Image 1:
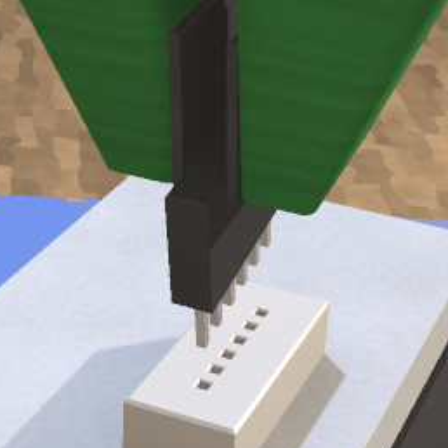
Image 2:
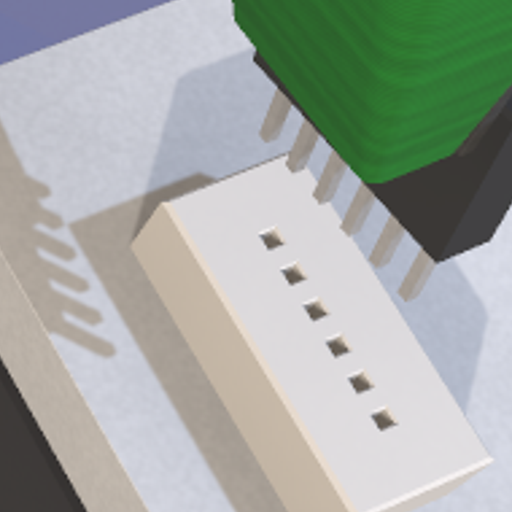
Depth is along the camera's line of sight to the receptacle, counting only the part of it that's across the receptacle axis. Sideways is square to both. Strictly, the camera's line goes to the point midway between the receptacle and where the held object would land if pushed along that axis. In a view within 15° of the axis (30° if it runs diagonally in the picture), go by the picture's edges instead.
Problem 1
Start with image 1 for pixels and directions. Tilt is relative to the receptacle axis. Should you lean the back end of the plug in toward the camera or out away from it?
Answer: away

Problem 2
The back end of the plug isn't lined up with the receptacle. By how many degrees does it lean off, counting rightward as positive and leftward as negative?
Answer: -4°

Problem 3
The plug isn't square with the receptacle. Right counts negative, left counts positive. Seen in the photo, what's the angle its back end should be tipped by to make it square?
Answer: -4°

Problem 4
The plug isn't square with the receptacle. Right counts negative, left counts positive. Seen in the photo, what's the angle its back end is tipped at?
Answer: 4°

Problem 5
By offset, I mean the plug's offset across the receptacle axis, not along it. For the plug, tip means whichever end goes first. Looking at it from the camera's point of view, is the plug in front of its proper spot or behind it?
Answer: front
